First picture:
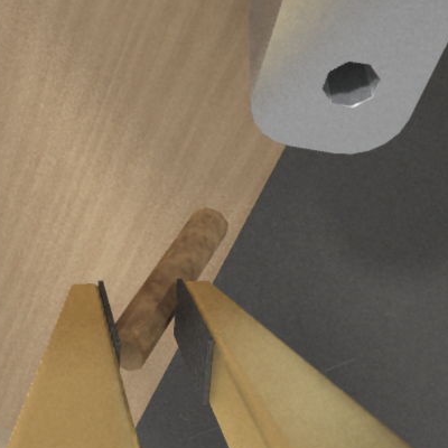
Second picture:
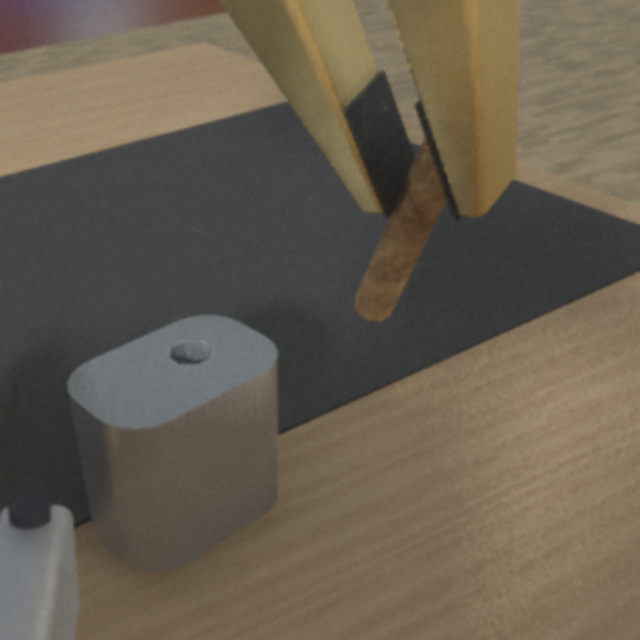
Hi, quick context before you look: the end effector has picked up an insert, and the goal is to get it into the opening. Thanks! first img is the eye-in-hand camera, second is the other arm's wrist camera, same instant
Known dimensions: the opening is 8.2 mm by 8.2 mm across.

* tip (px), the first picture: (210, 223)
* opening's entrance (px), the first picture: (350, 84)
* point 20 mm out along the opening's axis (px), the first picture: (366, 153)
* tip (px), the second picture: (372, 307)
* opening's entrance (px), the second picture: (191, 352)
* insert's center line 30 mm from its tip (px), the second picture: (429, 182)
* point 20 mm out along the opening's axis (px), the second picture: (184, 257)
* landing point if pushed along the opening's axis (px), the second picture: (371, 319)
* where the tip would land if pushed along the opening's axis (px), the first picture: (210, 214)
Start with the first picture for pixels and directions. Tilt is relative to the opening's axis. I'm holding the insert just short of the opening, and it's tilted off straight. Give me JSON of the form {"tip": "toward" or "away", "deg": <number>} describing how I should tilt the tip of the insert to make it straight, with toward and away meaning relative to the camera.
{"tip": "toward", "deg": 6}
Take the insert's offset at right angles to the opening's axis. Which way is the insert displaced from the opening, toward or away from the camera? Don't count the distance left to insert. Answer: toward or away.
away
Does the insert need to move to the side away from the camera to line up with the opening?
No
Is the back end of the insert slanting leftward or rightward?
It slants leftward.
